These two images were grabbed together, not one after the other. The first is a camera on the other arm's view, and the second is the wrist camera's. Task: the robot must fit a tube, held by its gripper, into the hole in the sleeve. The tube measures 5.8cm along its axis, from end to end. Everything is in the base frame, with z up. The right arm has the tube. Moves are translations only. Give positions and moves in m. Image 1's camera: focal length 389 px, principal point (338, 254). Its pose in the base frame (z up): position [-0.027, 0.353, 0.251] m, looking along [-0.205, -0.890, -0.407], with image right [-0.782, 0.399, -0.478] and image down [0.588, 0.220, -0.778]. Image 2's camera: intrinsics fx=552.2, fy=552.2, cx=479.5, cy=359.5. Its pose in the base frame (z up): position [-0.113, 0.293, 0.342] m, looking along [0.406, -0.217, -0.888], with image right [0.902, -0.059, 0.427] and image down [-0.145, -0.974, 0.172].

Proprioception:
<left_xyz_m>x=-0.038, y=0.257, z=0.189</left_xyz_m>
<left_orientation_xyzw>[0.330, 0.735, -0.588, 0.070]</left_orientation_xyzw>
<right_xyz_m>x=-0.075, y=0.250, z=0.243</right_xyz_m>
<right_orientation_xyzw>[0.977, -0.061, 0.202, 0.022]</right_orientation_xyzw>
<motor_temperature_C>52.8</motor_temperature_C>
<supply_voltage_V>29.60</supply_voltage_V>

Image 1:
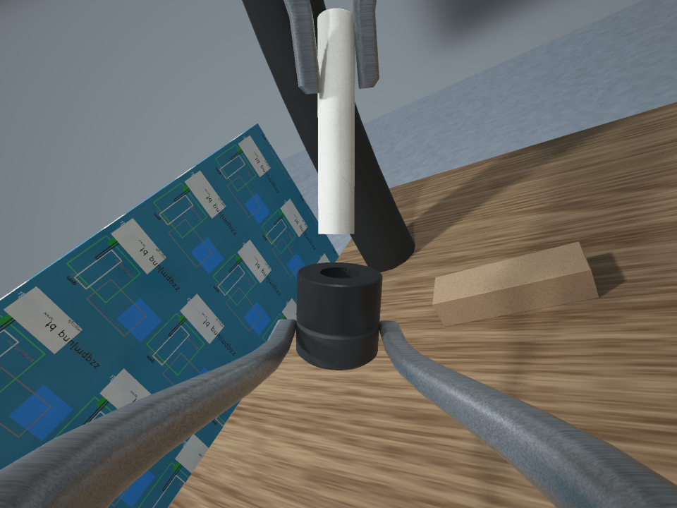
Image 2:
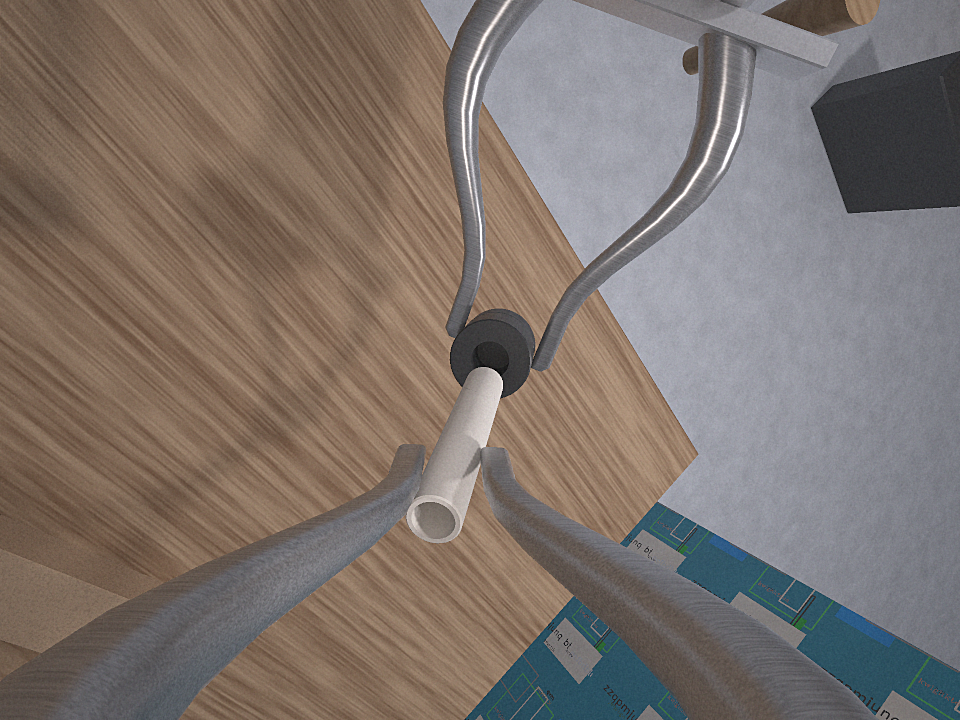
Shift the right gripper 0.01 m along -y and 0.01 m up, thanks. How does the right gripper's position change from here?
x=0.000, y=-0.010, z=0.010
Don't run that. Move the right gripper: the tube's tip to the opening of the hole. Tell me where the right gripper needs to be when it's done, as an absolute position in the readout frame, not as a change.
x=-0.069, y=0.254, z=0.235
